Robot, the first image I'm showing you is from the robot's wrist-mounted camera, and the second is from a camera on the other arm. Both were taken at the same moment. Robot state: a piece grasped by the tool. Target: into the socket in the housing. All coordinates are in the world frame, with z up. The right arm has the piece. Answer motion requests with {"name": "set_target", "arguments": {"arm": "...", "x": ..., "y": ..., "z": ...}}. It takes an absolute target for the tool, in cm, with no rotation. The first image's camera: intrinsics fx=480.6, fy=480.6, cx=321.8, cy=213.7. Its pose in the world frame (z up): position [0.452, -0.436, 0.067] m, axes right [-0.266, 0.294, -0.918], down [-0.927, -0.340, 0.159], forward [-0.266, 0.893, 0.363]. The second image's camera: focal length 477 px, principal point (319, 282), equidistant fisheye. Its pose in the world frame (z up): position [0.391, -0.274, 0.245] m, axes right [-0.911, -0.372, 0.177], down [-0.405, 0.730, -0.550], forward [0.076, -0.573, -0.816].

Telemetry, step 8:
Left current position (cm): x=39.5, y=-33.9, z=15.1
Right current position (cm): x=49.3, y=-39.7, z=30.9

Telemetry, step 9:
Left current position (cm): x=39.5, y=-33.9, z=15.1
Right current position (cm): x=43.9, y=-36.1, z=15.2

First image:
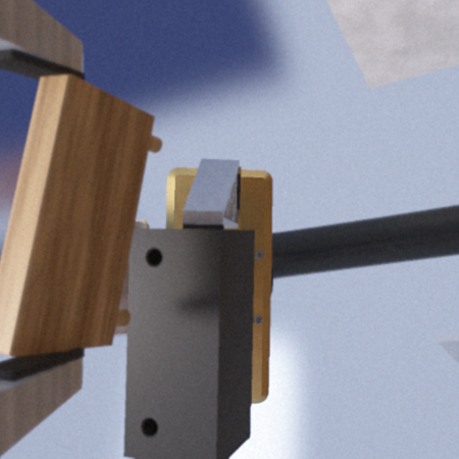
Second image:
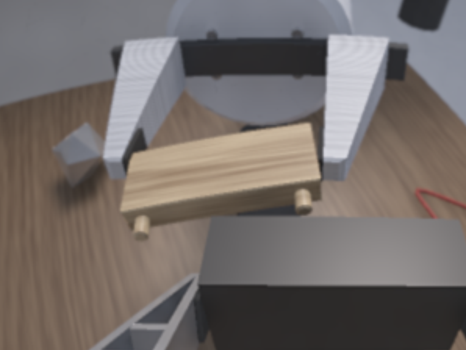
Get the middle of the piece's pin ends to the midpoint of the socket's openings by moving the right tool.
{"name": "set_target", "arguments": {"arm": "right", "x": 41.1, "y": -36.7, "z": 15.7}}
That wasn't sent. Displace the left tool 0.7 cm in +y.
{"name": "set_target", "arguments": {"arm": "left", "x": 39.5, "y": -33.2, "z": 15.1}}
